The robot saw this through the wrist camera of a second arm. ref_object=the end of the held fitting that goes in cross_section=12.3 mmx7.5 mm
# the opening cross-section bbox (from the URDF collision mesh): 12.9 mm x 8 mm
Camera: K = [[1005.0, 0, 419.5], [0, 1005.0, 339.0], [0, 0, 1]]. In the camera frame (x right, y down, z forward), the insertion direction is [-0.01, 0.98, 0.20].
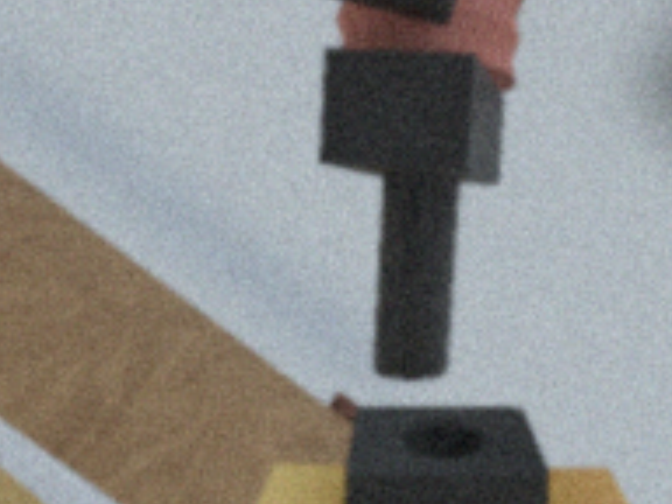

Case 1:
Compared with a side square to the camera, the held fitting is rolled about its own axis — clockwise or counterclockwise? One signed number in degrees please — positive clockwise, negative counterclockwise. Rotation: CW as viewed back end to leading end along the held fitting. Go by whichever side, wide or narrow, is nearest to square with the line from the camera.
9
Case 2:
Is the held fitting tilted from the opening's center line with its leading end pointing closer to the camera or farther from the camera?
Closer
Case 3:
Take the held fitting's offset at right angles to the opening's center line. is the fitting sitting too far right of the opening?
no
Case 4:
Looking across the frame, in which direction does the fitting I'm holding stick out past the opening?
To the left.
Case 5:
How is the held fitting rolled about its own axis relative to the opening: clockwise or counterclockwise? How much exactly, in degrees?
10 degrees clockwise
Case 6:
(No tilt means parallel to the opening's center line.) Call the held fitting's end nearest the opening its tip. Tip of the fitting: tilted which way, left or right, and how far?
3° to the left
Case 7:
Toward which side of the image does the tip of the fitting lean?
Left
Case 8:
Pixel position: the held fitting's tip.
(410, 371)
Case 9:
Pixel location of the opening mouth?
(443, 436)
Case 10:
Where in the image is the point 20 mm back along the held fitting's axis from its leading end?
(422, 168)
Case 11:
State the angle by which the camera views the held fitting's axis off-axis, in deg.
81
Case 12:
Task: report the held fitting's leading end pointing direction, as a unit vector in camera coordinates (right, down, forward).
[-0.06, 0.99, 0.12]
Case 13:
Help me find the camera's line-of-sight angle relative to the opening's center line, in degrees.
73
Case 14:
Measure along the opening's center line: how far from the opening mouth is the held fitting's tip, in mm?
6.7 mm
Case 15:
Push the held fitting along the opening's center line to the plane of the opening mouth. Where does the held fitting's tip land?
(409, 435)
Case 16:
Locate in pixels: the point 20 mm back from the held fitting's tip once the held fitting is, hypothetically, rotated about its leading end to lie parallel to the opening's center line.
(412, 168)
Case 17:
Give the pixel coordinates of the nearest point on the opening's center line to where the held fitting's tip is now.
(444, 372)
